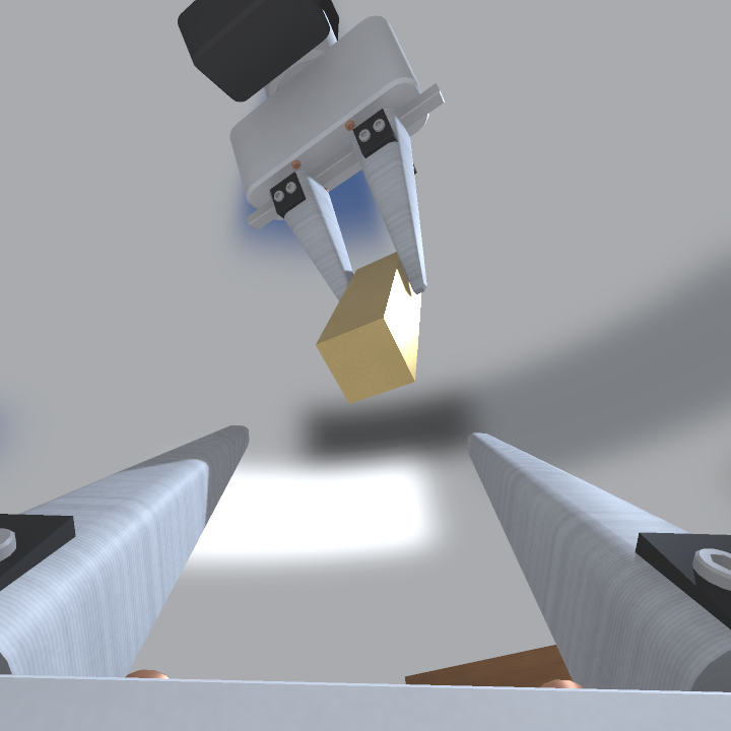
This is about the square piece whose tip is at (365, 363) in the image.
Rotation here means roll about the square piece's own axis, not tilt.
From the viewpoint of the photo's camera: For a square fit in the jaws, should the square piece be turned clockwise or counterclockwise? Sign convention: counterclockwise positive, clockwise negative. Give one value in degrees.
5

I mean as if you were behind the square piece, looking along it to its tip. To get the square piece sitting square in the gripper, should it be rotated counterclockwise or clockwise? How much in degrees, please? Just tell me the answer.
Clockwise, 5°

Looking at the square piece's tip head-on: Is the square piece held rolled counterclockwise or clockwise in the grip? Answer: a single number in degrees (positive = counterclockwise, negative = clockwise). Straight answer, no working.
-5

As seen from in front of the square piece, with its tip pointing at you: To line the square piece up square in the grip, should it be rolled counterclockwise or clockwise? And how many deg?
Counterclockwise, 5°
